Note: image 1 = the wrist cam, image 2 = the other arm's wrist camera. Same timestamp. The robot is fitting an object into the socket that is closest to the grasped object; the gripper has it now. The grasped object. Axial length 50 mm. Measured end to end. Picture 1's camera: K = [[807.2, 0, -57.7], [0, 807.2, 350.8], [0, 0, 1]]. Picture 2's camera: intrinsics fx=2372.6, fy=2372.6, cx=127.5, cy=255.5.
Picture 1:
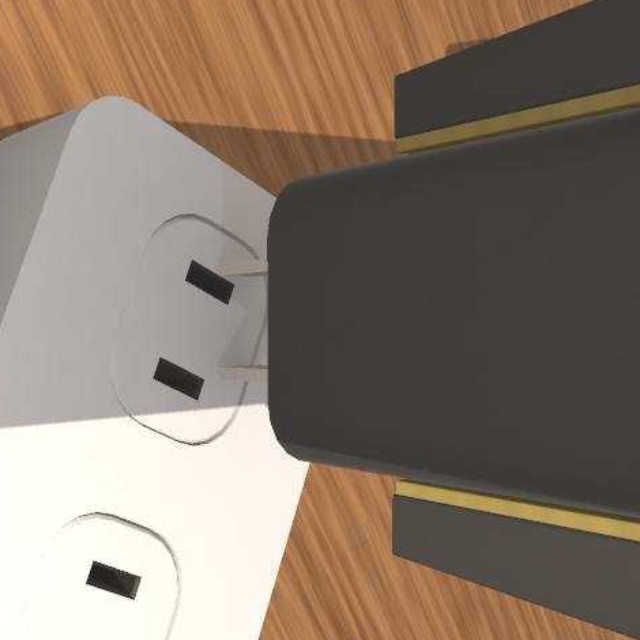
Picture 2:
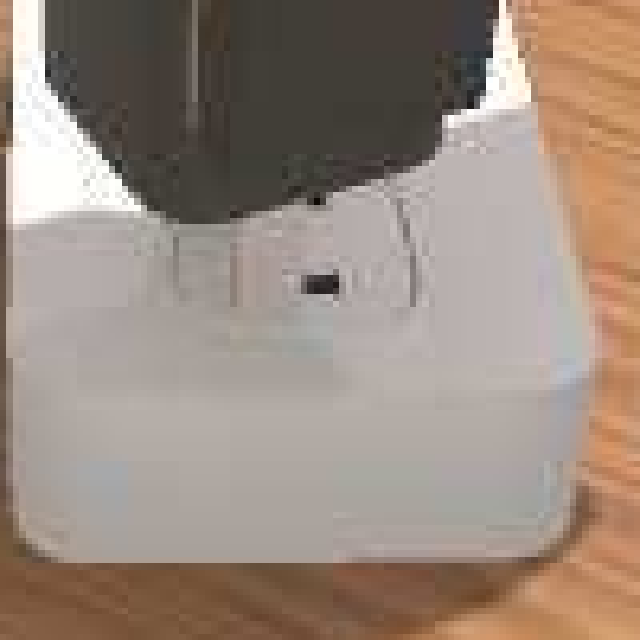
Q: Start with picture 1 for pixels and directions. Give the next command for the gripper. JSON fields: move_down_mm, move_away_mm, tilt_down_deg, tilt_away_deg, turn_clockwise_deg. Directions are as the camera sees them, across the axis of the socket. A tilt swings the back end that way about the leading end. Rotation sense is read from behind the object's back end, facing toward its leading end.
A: {"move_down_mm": 1.1, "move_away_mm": -6.5, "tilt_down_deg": 0, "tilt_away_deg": 0, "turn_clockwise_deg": 23}
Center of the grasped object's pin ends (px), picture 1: (235, 321)
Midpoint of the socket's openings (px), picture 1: (194, 330)
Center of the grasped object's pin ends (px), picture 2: (232, 263)
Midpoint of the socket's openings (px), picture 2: (291, 239)
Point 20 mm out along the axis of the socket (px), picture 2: (304, 53)
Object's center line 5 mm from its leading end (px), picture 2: (234, 218)
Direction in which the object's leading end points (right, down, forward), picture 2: [-0.01, 0.78, 0.62]
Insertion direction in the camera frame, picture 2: [-0.01, 0.79, 0.62]
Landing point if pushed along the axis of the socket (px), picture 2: (232, 264)
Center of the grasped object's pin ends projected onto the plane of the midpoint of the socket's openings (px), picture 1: (234, 321)
